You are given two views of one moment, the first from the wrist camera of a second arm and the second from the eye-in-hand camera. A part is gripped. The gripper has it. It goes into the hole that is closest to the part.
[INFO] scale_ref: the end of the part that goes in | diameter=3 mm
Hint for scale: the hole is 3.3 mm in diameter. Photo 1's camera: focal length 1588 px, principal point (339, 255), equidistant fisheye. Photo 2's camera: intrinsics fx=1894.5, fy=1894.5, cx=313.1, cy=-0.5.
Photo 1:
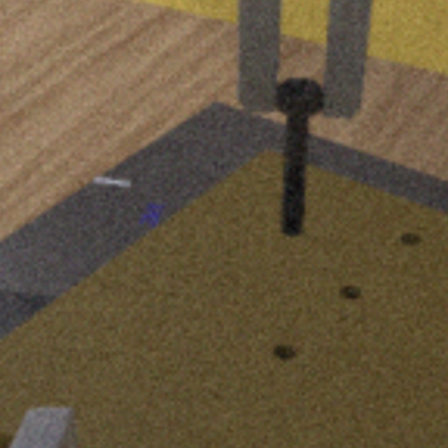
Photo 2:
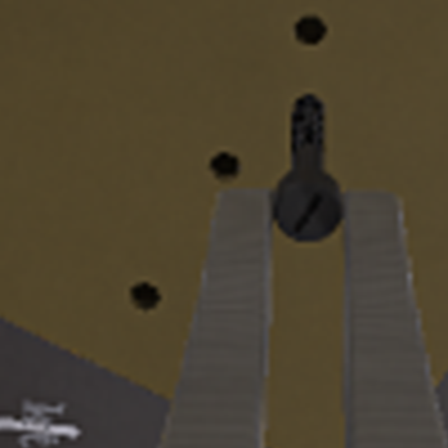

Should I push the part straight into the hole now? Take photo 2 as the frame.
Yes. It's lined up and straight, so push it straight in.
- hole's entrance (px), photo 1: (284, 351)
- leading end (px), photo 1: (291, 231)
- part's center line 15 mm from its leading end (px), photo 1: (297, 128)
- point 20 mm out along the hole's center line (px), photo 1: (291, 226)
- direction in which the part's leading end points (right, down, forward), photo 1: [-0.06, 0.84, 0.54]
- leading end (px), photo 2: (308, 108)
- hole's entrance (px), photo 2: (309, 30)
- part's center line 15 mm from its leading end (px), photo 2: (308, 181)
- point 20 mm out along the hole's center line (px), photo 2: (308, 111)
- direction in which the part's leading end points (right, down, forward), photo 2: [0.00, -0.36, 0.93]
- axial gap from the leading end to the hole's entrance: 19.3 mm
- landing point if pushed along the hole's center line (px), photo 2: (309, 30)
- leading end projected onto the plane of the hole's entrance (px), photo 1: (284, 351)
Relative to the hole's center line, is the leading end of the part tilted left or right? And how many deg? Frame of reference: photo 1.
0°
